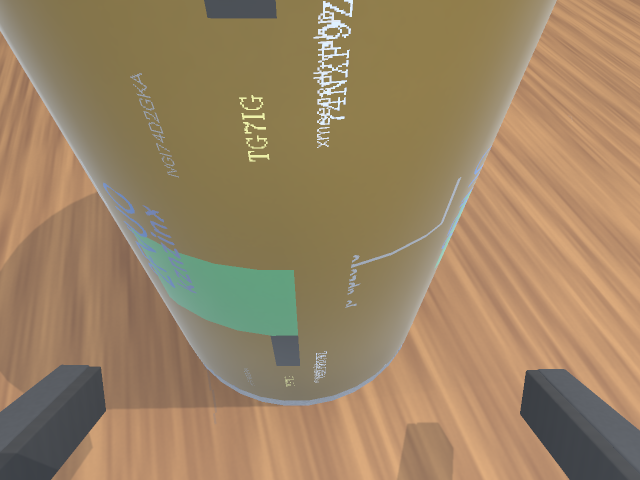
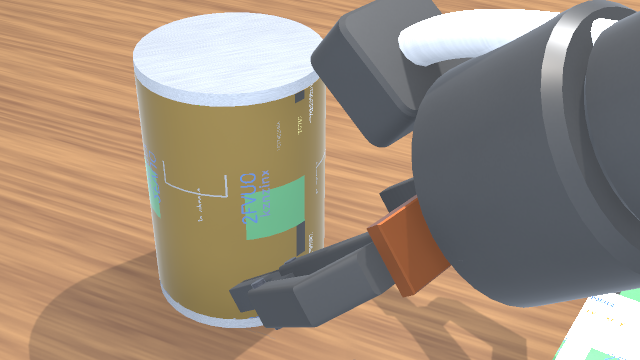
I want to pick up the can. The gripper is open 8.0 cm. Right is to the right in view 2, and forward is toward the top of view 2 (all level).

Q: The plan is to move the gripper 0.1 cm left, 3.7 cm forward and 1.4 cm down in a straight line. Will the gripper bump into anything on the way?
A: Yes
